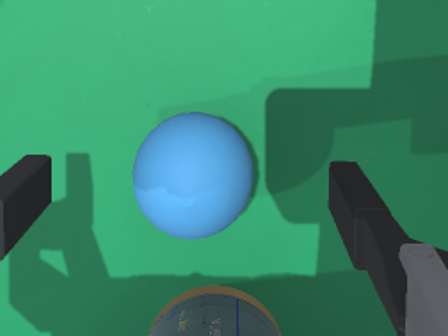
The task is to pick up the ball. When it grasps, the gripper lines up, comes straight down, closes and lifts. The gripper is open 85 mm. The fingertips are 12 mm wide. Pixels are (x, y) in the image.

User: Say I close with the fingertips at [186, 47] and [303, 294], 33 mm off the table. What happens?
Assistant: It slips out as the fingers close.
